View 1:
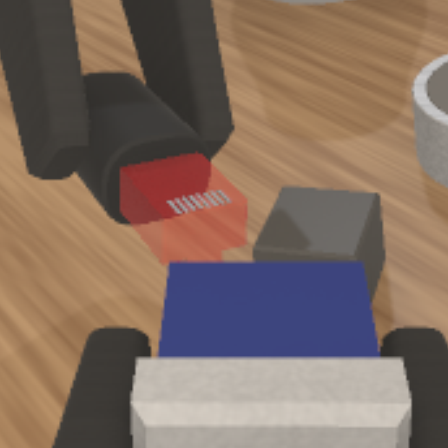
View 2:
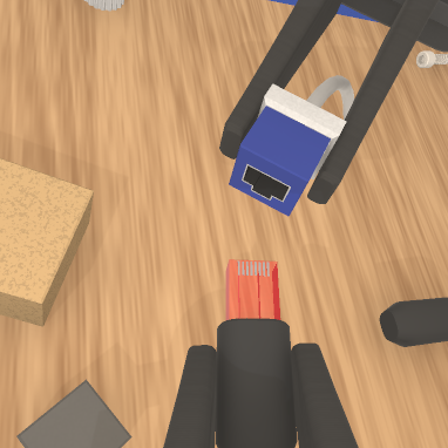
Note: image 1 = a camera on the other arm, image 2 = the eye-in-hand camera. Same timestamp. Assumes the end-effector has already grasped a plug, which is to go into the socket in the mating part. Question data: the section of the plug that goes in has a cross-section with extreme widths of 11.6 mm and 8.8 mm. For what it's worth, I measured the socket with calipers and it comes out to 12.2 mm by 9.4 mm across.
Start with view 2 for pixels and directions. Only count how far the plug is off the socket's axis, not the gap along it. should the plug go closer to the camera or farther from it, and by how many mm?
closer to the camera, 1.1 mm
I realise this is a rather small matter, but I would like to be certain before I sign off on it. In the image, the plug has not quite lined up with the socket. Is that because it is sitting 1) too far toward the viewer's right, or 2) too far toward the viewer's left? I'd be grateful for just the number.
1
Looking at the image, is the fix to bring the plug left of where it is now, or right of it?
The fix is to bring it left.
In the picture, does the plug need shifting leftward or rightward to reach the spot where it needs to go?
It needs shifting leftward.
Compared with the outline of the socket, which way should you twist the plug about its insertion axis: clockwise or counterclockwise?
Twist it clockwise.
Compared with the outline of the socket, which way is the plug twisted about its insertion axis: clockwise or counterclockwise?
It's twisted counterclockwise.
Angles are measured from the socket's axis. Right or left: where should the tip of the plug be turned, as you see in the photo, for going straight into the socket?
right
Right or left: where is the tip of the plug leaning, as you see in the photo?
left
